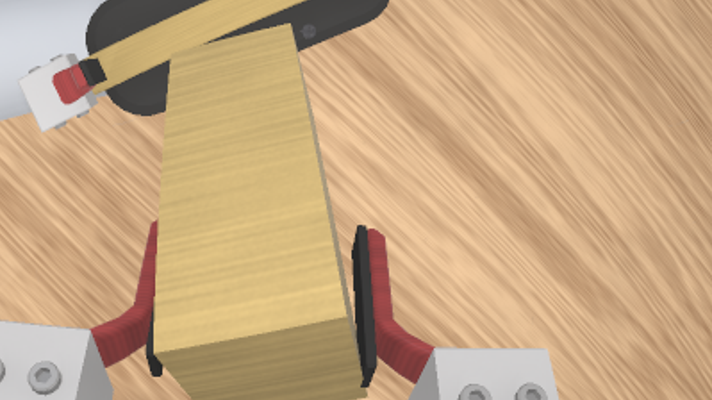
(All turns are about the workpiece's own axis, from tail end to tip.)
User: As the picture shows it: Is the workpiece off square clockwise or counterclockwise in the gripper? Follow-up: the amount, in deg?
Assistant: 16° counterclockwise
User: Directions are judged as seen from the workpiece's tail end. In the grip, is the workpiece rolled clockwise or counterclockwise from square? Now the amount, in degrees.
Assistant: 16° counterclockwise
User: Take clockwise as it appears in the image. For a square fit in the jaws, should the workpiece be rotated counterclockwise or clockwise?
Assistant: clockwise
